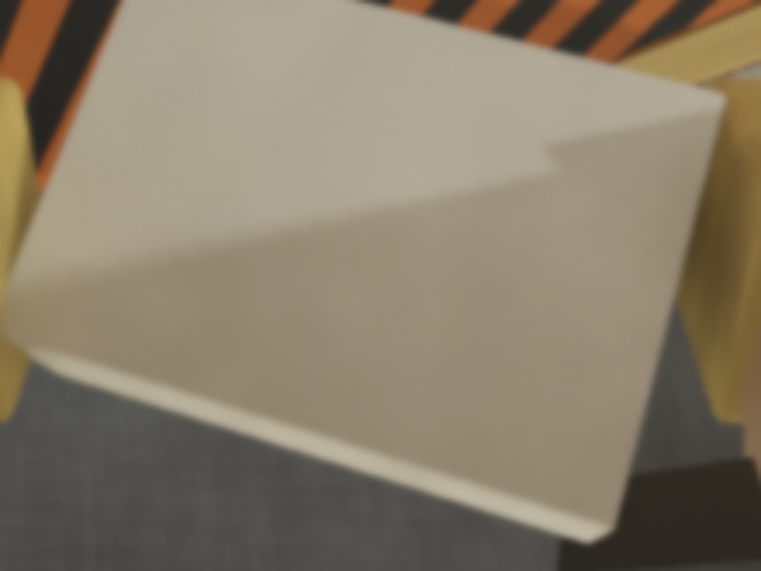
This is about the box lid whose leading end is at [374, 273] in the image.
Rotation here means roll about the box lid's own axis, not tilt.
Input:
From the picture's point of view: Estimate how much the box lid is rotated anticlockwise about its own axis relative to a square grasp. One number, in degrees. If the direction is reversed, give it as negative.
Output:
-18

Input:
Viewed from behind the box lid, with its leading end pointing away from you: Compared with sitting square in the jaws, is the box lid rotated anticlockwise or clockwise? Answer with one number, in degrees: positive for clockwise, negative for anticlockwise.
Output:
18

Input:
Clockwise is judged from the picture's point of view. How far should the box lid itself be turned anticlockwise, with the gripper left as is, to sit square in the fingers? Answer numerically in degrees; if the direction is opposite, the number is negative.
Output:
18
